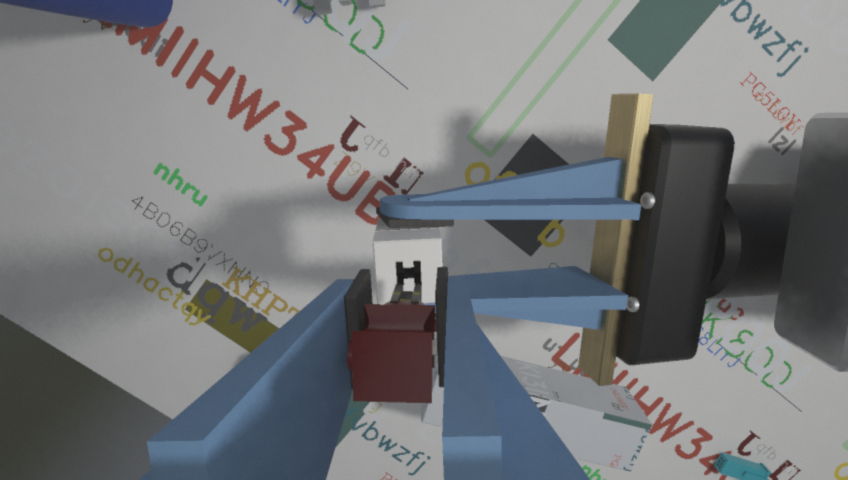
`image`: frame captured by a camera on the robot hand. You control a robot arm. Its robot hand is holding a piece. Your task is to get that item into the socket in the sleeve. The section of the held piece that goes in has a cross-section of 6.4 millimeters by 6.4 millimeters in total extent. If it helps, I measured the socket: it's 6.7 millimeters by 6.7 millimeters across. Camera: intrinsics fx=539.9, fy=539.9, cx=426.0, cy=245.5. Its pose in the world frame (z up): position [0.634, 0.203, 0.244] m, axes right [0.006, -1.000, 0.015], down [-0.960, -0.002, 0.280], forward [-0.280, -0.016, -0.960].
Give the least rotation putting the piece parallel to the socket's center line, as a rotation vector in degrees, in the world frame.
[4, -3, 0]
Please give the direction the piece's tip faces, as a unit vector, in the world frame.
[-0.06, -0.06, -1.00]
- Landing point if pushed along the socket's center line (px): (409, 281)
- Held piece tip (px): (408, 296)
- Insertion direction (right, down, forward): [-0.03, -0.28, 0.96]
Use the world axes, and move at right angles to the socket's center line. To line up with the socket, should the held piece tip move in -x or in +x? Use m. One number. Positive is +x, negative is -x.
0.0022
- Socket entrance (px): (408, 273)
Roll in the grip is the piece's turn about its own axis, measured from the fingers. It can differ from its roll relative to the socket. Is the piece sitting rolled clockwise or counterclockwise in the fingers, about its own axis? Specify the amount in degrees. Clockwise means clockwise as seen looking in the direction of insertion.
Clockwise, 3 degrees
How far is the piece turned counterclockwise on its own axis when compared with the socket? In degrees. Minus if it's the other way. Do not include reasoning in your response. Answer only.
-3
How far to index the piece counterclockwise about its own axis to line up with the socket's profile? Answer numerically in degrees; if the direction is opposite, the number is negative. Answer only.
3
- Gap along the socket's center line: 0.0112 m
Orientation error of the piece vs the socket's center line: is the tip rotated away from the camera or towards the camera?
Away
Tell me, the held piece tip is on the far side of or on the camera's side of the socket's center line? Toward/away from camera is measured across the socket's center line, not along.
Far side
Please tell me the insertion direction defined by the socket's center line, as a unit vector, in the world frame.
[0.00, 0.01, -1.00]
